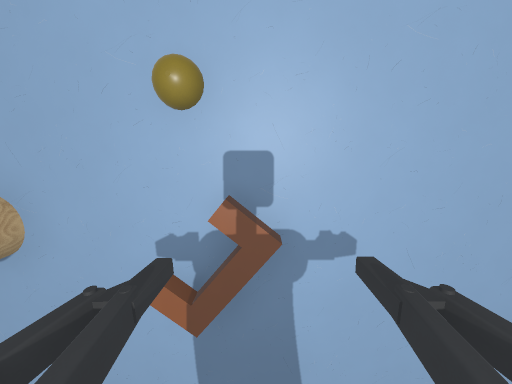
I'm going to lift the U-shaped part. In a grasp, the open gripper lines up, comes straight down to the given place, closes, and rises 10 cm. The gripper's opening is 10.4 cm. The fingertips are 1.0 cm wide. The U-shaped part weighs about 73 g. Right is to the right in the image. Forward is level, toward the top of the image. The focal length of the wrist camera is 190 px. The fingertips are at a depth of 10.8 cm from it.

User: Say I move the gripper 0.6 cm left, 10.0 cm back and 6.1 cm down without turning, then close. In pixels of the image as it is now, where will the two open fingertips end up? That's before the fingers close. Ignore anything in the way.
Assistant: [202, 323] and [308, 323]

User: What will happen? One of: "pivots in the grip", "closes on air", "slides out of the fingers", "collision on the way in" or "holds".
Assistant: collision on the way in
